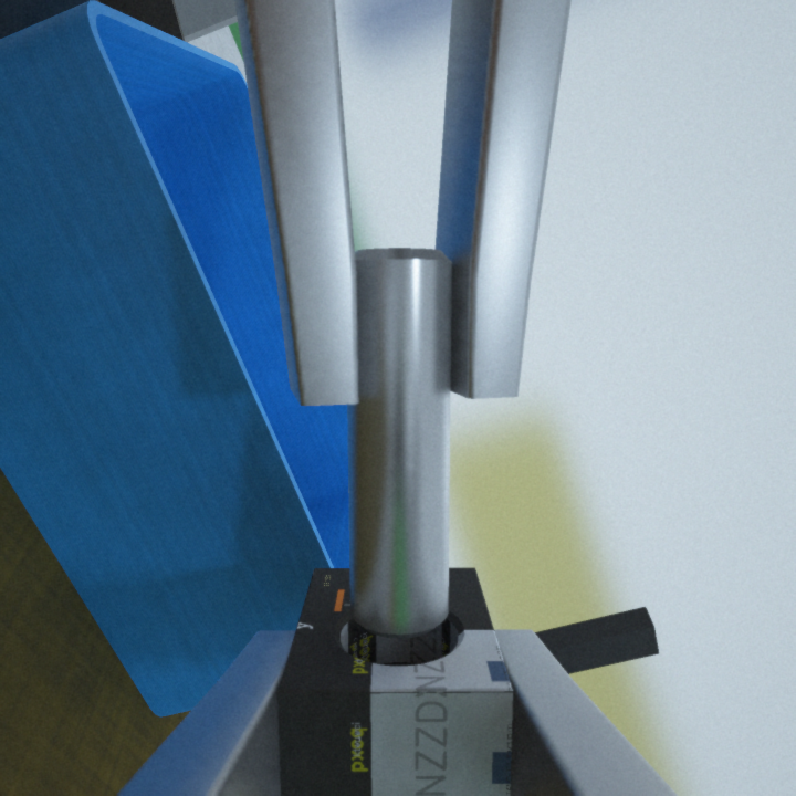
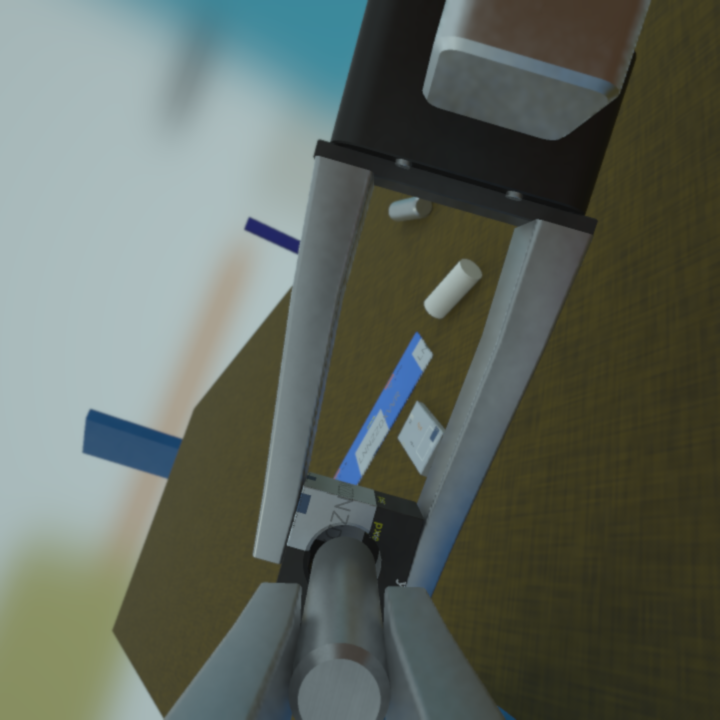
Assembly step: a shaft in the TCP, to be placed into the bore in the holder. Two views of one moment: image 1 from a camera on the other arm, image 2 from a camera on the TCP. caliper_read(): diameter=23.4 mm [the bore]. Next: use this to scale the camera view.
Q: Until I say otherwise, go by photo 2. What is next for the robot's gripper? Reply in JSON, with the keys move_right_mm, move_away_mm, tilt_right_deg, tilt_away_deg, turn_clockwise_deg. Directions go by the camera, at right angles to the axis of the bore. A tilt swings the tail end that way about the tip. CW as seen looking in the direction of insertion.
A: {"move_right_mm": 0.0, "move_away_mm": 0.0, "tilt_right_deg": 0, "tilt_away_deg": 0, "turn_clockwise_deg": 0}
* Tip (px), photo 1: (399, 618)
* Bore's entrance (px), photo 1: (399, 629)
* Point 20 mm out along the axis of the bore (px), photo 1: (399, 532)
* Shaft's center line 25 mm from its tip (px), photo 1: (399, 496)
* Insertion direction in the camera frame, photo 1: [0.00, 0.99, 0.15]
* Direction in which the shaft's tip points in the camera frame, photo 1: [0.00, 0.99, 0.15]
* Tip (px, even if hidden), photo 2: (344, 565)
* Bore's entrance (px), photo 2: (344, 563)
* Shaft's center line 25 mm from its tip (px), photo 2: (342, 599)
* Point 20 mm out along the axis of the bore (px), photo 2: (343, 588)
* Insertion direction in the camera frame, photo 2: [-0.02, 0.01, 1.00]
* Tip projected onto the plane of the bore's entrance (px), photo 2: (344, 563)
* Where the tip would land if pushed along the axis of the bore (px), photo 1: (399, 629)
